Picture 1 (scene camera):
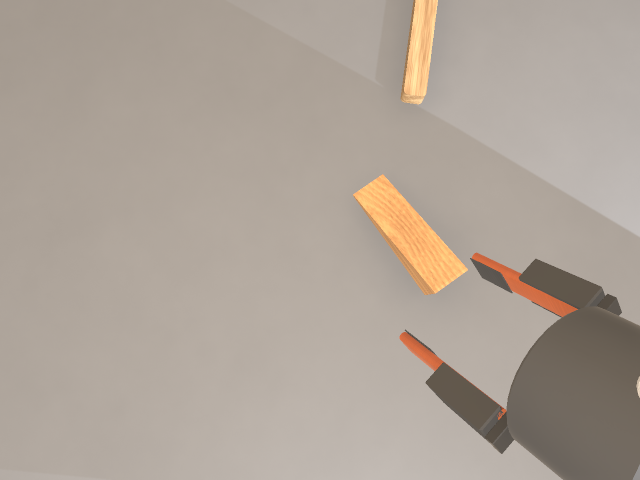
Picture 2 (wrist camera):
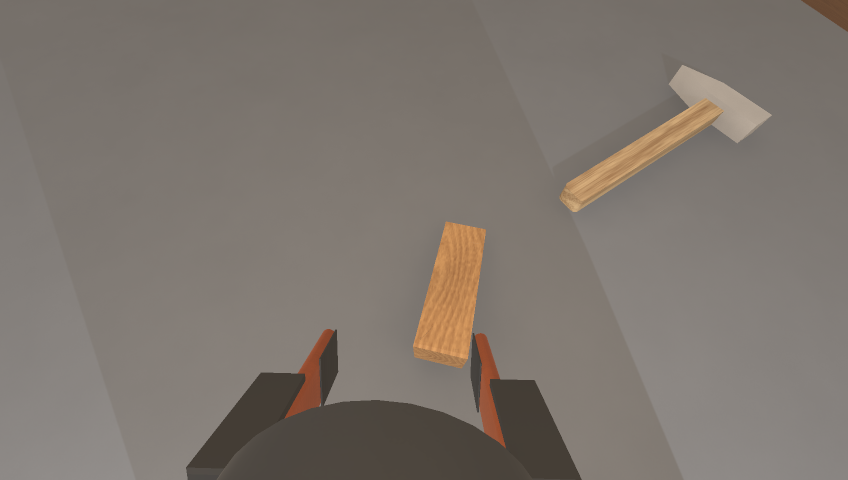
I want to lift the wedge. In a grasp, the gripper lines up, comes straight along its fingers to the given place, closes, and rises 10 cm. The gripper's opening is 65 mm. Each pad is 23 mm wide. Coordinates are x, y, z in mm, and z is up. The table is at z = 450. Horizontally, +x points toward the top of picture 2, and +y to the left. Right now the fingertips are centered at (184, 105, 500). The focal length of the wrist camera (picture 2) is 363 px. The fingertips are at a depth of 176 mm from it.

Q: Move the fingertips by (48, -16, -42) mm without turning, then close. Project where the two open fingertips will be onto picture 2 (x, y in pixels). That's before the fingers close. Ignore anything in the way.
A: (383, 286) and (484, 289)

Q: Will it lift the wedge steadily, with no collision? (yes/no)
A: yes

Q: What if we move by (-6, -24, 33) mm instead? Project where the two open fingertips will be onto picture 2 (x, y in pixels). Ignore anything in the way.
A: (378, 349) and (541, 354)

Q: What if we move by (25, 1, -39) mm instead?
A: (354, 320) and (460, 322)

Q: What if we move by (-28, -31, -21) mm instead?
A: (402, 414) and (531, 418)
